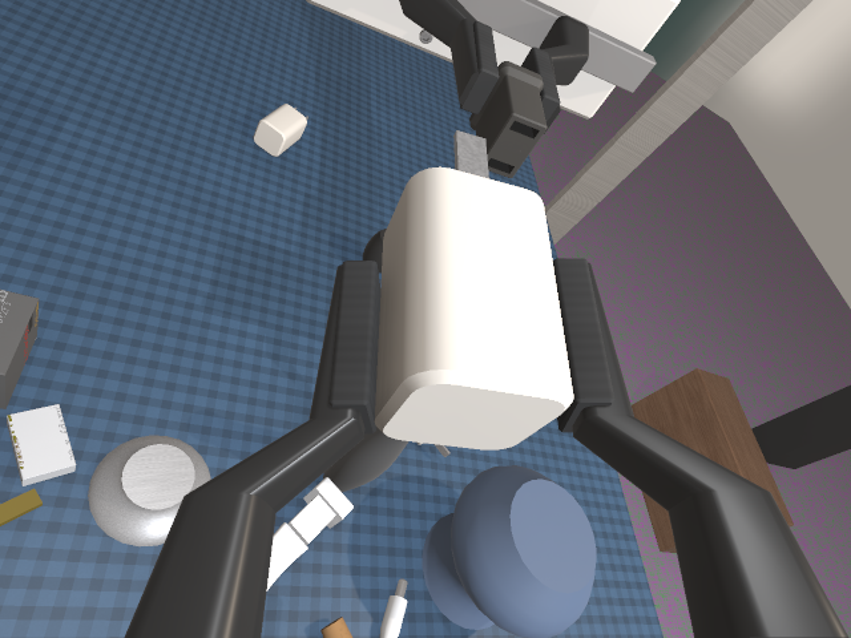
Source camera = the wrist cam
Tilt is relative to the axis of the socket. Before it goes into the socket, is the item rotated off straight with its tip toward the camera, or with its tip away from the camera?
It's rotated with its tip toward the camera.
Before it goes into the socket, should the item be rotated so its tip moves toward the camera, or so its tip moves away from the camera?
It should be rotated so its tip moves away from the camera.
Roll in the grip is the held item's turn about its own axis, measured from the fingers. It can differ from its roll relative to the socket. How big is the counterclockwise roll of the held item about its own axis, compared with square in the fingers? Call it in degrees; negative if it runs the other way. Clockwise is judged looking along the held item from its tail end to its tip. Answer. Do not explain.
-20
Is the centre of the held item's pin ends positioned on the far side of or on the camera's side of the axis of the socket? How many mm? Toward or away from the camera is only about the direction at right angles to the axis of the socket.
22 mm to the camera's side
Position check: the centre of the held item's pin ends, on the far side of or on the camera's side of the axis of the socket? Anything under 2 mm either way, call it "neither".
camera's side
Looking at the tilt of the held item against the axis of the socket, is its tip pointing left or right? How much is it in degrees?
1 degree right
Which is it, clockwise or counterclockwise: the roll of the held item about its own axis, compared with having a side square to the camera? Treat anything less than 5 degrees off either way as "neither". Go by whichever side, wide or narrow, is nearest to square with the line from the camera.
clockwise
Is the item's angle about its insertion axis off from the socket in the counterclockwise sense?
Yes.
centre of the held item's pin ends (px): [457, 159]
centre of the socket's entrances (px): [512, 148]
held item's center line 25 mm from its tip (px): [461, 252]
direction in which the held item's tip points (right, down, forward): [0.00, -0.85, 0.53]
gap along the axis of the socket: 30 mm
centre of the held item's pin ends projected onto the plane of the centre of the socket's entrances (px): [452, 80]
